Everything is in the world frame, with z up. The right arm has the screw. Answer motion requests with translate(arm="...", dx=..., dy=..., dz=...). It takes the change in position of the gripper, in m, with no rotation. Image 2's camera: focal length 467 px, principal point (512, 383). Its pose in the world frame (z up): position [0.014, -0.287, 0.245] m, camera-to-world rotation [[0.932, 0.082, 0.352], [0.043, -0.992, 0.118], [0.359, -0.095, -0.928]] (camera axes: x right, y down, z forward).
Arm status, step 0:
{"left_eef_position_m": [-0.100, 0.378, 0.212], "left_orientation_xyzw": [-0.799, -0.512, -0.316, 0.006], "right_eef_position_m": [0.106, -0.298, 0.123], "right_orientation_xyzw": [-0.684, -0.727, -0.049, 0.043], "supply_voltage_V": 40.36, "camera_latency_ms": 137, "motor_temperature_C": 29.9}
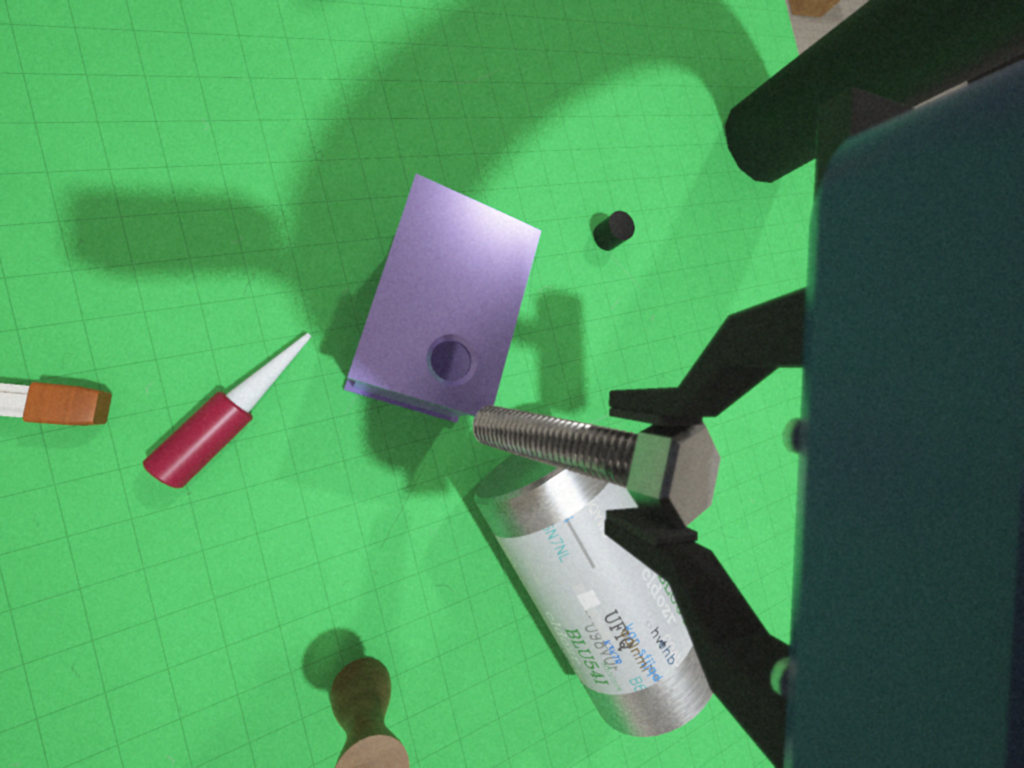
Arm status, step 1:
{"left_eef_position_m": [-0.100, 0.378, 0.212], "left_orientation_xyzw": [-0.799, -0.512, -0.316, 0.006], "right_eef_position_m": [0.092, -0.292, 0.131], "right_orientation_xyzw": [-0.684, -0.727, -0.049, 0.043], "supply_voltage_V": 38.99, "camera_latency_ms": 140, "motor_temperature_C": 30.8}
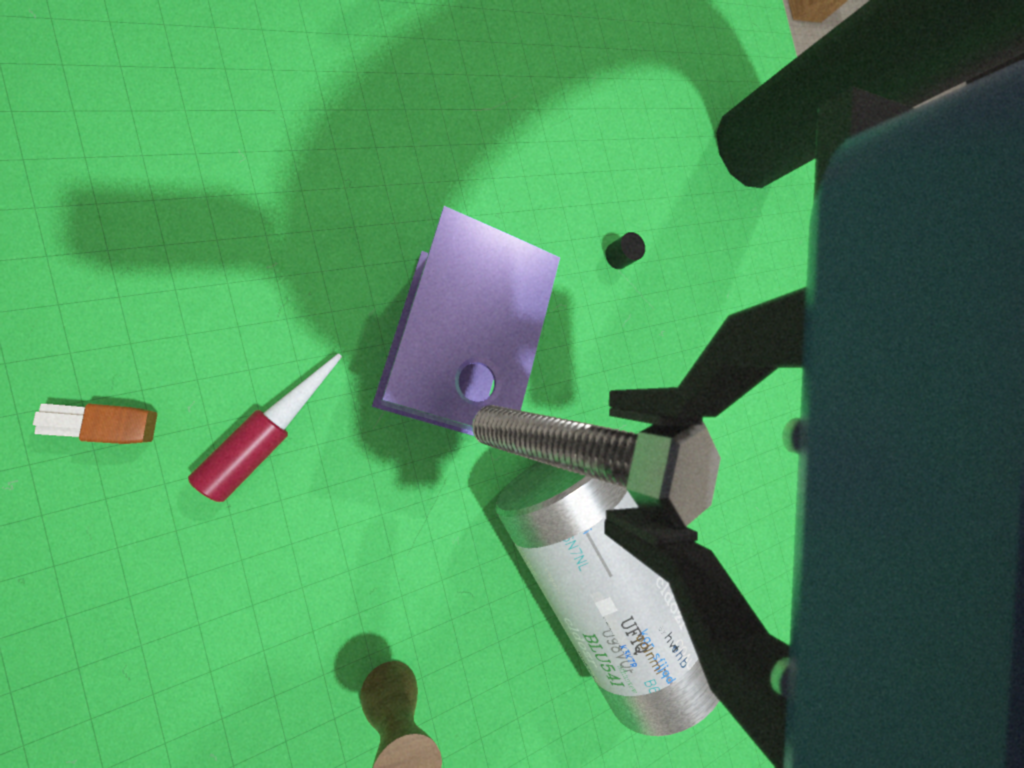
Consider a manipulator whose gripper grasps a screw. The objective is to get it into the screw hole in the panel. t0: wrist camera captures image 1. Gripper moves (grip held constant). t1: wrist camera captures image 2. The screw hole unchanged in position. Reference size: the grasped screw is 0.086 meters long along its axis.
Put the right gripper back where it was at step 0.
translate(arm="right", dx=0.014, dy=-0.006, dz=-0.008)
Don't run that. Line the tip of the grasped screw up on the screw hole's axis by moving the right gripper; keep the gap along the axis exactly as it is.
translate(arm="right", dx=-0.001, dy=0.018, dz=0.000)
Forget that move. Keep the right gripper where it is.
translate(arm="right", dx=0.000, dy=0.000, dz=0.000)
